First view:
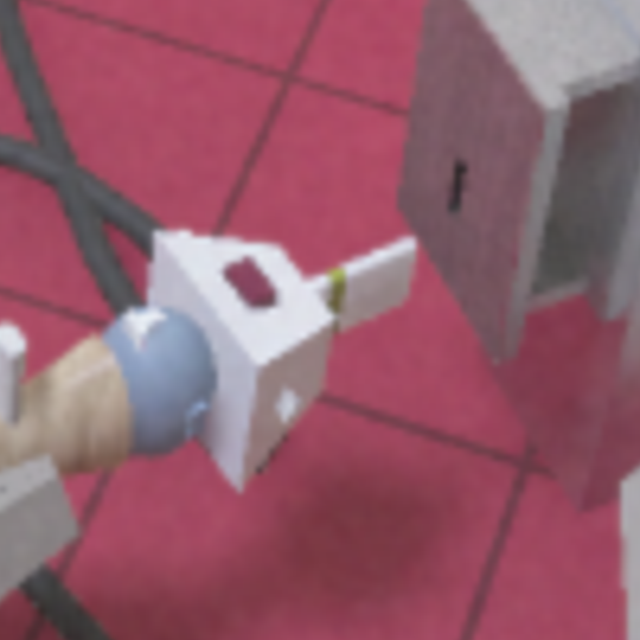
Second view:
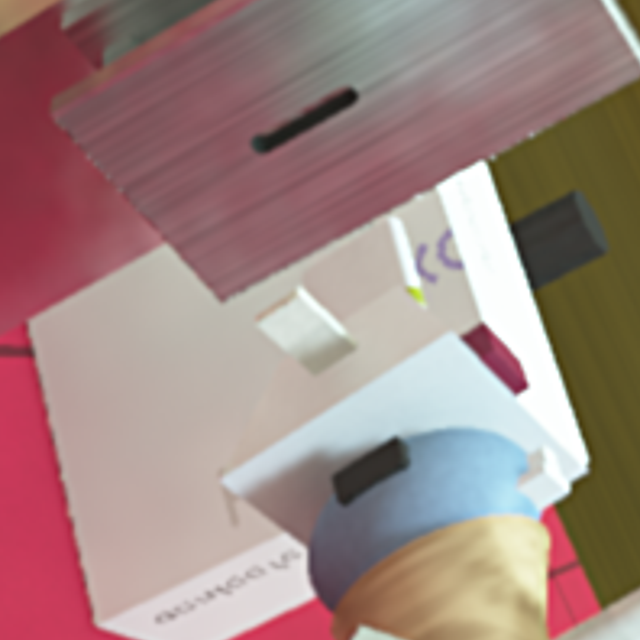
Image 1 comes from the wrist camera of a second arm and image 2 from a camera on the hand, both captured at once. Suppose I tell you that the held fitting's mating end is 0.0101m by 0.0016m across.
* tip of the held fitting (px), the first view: (408, 270)
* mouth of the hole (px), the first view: (457, 188)
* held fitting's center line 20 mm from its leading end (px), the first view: (250, 339)
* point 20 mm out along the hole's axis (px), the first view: (292, 248)
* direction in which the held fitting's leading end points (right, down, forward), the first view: [0.84, -0.31, 0.44]
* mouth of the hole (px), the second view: (304, 120)
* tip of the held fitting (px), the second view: (349, 250)
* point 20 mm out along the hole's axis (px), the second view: (308, 264)
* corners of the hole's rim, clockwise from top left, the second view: (246, 140), (348, 82), (362, 100), (260, 157)
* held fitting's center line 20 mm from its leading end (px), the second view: (393, 415)
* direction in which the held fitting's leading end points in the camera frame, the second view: [-0.24, -0.72, 0.64]
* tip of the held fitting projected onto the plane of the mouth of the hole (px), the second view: (345, 182)
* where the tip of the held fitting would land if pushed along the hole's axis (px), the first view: (488, 240)
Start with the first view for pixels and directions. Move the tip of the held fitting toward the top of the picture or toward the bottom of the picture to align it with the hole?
up
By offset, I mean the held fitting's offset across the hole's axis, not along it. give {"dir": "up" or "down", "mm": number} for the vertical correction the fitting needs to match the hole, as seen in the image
{"dir": "up", "mm": 6}
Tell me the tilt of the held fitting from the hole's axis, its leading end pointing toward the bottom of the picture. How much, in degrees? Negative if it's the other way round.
-3
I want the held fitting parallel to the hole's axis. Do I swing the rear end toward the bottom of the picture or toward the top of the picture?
up
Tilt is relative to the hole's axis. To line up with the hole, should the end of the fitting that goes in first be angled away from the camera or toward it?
toward
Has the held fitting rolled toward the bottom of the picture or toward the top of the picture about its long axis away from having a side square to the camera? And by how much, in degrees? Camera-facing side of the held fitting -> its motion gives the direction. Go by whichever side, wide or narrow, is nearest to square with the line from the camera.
Can't tell exactly from this view: somewhere between 37 degrees up and 5 degrees up. I'd look again from closer, or from another side.
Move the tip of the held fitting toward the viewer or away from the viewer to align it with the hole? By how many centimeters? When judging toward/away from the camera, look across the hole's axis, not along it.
0.3 cm away
